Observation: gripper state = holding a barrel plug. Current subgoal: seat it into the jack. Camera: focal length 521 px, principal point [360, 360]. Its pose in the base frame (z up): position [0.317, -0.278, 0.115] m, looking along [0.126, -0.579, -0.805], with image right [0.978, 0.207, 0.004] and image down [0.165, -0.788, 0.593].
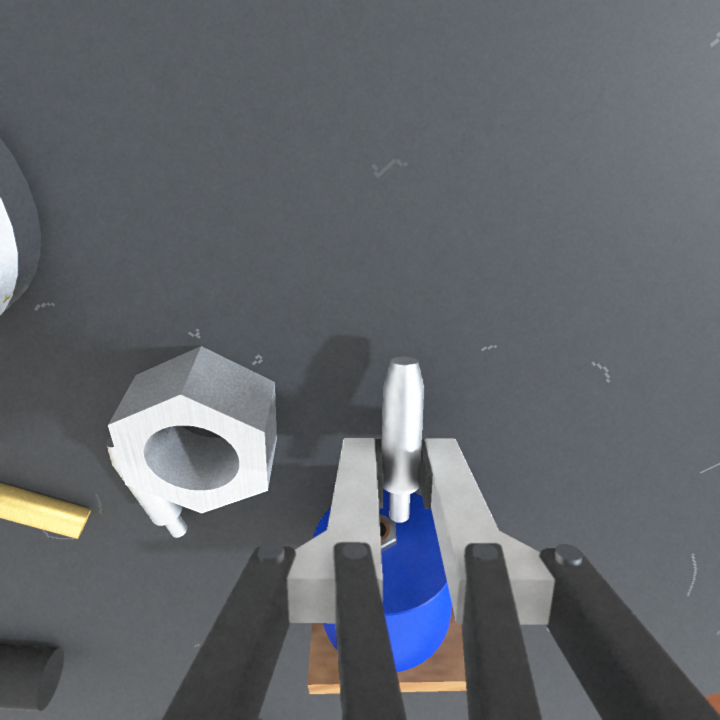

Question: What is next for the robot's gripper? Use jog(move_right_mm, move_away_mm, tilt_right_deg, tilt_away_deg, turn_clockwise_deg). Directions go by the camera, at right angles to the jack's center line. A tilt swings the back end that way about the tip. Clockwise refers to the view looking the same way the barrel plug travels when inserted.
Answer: jog(-6.5, -1.8, -2, -18, 0)
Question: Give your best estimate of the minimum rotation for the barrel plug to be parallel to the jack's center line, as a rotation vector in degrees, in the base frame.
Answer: [17, 4, 3]
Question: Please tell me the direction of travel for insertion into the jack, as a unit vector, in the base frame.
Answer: [0.25, -0.97, 0.00]
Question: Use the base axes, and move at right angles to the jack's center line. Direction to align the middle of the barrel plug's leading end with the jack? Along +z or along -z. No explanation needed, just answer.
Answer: +z
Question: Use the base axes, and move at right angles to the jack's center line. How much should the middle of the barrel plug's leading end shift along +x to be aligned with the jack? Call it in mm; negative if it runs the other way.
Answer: -6.3
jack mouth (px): [375, 529]
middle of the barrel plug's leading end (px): [399, 518]
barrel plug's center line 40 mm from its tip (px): [403, 382]
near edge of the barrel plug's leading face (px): [399, 522]
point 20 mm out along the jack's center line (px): [373, 481]
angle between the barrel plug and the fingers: 90°
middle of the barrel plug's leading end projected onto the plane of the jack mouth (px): [399, 523]
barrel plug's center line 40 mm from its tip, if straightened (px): [399, 409]
